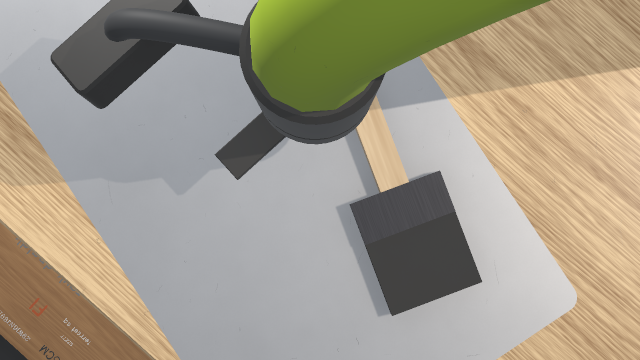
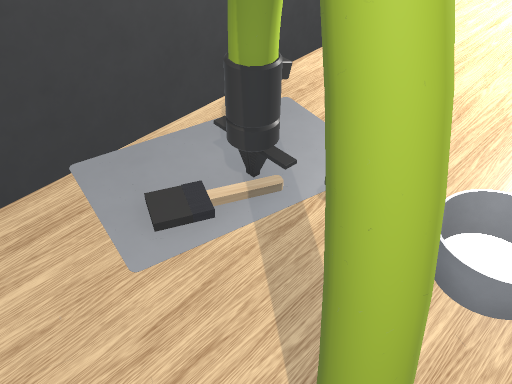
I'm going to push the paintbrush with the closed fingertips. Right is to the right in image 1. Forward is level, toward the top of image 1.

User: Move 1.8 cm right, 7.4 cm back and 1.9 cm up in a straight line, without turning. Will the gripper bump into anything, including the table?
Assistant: No
